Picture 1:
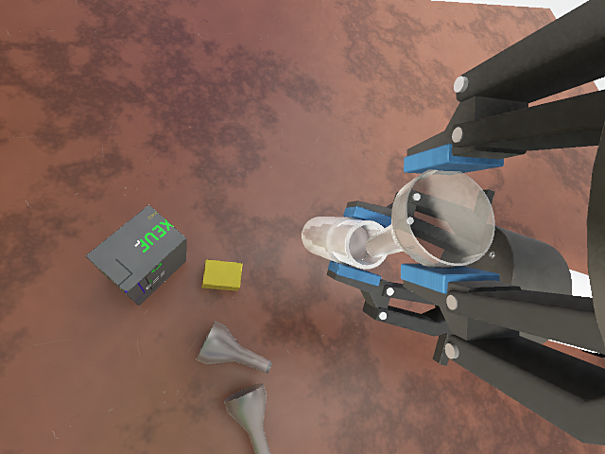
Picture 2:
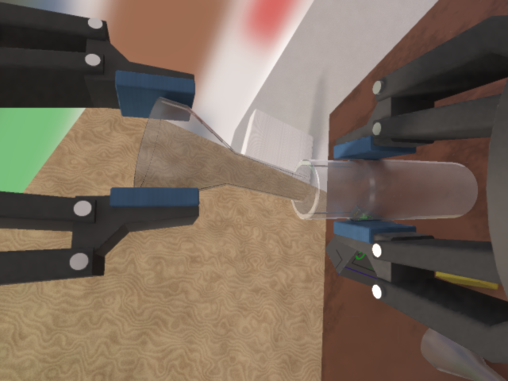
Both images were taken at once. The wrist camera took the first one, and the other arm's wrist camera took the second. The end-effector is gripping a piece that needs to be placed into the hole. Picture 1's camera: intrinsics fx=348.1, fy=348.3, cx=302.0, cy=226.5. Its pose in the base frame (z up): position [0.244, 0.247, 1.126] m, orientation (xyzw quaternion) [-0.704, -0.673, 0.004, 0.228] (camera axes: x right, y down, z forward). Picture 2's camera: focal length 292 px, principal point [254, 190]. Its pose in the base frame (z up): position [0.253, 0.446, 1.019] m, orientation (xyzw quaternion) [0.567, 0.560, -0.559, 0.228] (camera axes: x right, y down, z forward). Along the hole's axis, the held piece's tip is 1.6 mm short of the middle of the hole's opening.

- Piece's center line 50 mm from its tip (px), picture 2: [187, 156]
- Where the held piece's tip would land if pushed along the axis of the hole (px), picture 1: [373, 246]
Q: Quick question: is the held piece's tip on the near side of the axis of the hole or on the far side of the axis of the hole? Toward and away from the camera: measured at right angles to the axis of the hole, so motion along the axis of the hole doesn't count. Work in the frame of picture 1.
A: Far side
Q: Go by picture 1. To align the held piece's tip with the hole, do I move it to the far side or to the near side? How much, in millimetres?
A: Near side, 3.6 mm
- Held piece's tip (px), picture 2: [303, 189]
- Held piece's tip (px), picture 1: [375, 246]
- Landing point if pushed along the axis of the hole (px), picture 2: [307, 189]
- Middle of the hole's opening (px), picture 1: [367, 244]
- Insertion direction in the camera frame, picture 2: [0.95, 0.00, 0.32]
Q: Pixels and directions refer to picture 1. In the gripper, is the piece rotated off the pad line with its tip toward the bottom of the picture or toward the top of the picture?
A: Down
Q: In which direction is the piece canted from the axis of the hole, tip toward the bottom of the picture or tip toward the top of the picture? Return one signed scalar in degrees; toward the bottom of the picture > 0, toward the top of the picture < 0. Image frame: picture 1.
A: +15
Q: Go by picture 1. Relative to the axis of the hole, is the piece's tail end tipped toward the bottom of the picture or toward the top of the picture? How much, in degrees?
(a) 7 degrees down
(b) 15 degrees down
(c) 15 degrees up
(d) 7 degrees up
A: c
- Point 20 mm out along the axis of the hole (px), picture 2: [260, 189]
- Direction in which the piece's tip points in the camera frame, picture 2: [0.94, 0.25, 0.23]
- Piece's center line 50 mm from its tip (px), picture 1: [428, 224]
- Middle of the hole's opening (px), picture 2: [302, 189]
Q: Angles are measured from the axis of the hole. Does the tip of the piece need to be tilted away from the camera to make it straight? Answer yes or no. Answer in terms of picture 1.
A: no
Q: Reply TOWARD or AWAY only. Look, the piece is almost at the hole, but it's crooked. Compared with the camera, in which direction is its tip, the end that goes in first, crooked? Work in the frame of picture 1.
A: AWAY
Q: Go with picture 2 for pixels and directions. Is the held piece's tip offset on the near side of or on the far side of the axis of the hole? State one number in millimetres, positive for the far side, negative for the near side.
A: -3.6
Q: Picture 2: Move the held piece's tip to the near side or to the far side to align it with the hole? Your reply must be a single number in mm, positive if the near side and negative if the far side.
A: -3.6
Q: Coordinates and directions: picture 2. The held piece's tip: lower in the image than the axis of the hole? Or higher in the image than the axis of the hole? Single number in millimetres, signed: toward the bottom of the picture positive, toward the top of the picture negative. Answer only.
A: -0.1
